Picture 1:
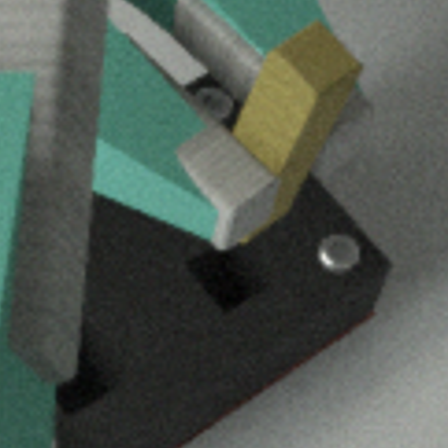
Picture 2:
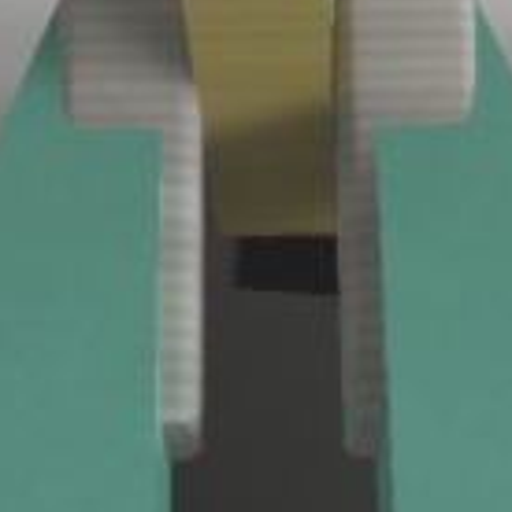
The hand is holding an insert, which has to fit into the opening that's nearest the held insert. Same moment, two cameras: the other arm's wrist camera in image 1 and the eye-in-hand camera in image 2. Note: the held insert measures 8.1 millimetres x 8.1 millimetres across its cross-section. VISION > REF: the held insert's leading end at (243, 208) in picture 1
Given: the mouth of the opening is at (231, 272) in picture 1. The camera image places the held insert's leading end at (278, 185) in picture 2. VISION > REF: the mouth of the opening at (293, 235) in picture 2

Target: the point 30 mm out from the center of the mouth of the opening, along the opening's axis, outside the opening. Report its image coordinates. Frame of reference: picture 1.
(265, 157)

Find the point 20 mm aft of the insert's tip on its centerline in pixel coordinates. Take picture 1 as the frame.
(280, 133)

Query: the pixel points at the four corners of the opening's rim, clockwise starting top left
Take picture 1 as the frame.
(184, 264), (237, 231), (278, 279), (225, 314)

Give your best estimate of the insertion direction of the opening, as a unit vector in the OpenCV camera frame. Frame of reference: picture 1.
[-0.26, 0.59, 0.76]

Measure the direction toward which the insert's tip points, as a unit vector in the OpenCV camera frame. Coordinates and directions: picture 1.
[-0.34, 0.55, 0.76]

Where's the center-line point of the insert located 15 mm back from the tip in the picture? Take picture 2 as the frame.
(267, 75)

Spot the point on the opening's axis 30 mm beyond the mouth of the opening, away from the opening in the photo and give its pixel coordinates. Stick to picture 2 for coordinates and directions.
(292, 62)

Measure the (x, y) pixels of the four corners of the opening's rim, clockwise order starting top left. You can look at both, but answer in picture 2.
(237, 175), (358, 183), (350, 296), (227, 288)

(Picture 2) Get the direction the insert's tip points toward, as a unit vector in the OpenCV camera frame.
[0.04, 0.52, 0.85]

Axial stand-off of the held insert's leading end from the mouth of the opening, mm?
14.0 mm

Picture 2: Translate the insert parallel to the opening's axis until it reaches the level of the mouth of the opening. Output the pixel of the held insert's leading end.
(279, 256)

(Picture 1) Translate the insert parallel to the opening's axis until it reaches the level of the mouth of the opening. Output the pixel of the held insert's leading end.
(228, 259)

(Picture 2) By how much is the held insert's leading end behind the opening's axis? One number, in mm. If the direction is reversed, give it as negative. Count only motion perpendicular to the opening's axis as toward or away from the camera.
-1.7

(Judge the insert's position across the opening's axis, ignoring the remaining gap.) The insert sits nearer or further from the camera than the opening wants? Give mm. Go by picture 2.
Nearer, 1.7 mm.

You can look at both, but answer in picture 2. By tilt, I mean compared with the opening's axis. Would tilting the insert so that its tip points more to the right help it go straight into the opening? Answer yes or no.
no

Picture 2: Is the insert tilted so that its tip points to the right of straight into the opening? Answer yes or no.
yes

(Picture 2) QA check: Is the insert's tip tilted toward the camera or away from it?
The tip is tilted 5° toward the camera.
